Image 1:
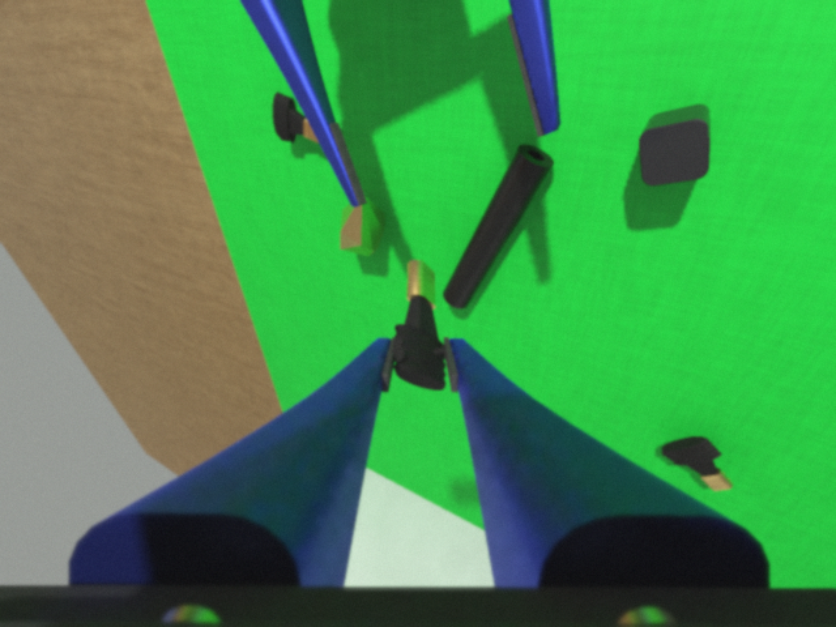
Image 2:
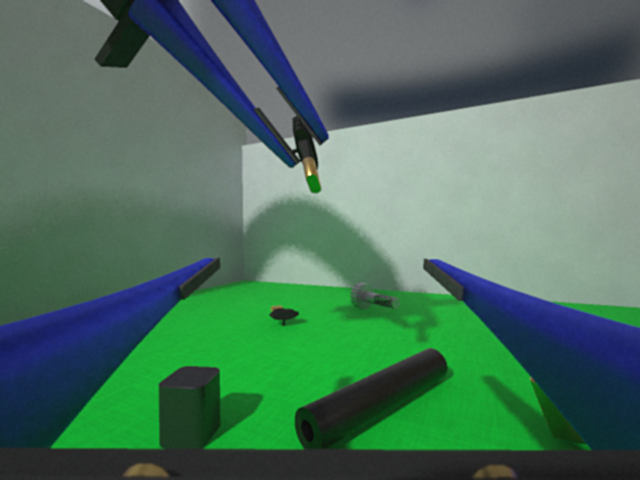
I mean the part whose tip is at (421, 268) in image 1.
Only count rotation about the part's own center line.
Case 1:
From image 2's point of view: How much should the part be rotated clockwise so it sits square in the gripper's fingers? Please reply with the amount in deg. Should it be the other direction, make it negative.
-25.7

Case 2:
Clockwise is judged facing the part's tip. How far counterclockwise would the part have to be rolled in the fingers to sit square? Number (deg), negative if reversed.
+25.7
